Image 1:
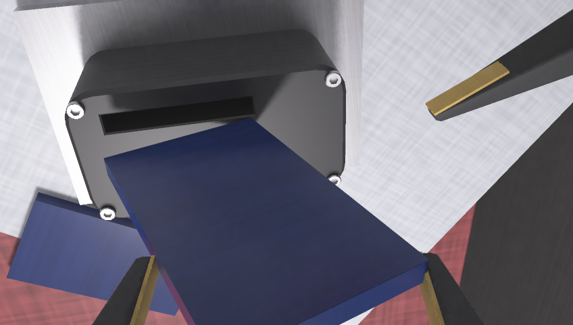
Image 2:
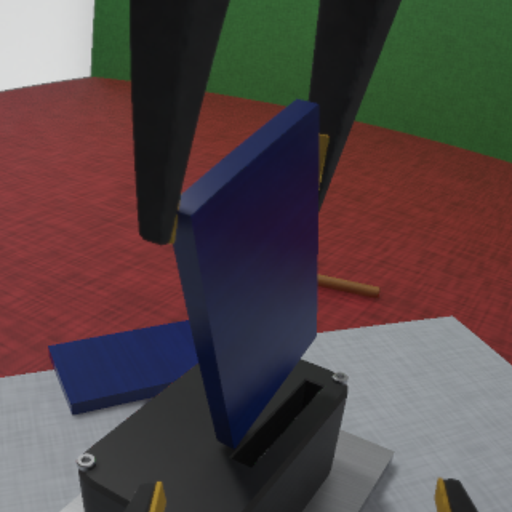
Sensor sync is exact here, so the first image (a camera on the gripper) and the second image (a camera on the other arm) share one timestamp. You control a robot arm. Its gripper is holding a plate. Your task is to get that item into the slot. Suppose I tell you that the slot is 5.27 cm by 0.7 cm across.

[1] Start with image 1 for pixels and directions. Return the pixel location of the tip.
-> (183, 144)
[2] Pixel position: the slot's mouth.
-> (179, 115)
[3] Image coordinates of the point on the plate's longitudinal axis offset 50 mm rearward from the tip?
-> (248, 219)
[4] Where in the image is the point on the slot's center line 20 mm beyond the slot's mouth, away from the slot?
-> (179, 143)
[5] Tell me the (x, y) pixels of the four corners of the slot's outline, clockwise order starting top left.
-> (100, 115), (252, 97), (254, 114), (105, 133)
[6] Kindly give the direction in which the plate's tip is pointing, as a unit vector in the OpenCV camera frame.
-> [-0.50, -0.42, 0.75]
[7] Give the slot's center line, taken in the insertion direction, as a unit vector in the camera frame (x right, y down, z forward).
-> [-0.17, -0.53, 0.83]
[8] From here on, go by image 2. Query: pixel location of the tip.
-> (269, 385)
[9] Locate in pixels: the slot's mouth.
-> (281, 418)
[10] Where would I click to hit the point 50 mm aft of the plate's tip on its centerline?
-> (260, 275)
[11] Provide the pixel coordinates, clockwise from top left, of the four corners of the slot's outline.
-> (306, 379), (323, 385), (250, 466), (231, 457)
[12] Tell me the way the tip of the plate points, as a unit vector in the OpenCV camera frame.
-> [0.01, 0.60, 0.80]
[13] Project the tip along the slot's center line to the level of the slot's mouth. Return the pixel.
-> (266, 412)
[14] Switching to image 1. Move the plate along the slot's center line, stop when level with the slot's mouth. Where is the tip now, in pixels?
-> (183, 129)
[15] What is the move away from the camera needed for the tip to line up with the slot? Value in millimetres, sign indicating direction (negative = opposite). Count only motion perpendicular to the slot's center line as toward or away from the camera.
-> -6
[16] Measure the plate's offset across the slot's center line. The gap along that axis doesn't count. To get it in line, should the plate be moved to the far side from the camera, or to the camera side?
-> To the camera side, 6 mm.
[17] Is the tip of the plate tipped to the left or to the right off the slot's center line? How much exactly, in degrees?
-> Left, 20.1 degrees
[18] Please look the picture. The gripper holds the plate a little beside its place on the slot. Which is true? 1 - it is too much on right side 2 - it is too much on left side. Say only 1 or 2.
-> 1
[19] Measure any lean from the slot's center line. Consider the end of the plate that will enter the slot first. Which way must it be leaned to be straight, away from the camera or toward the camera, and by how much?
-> Toward the camera, 5.6°
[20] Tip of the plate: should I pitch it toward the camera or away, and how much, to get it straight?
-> Toward, 5.6°
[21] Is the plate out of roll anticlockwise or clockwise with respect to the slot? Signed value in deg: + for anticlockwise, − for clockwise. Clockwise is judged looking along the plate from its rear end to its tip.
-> -2.0
